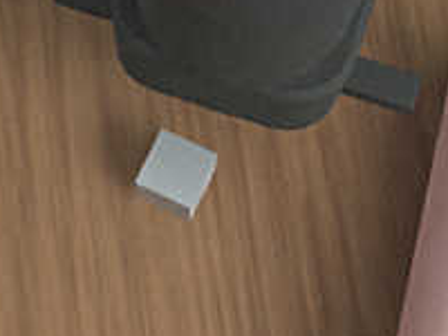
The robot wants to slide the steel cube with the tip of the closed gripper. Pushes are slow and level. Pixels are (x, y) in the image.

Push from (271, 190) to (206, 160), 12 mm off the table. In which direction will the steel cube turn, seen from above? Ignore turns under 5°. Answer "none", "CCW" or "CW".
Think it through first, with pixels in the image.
In the image, it goes mostly left.
The center of mass is at (176, 176).
The push's line passes above the center of mass.
Pushing left, above the center of mass, turns it counterclockwise.
Answer: CCW
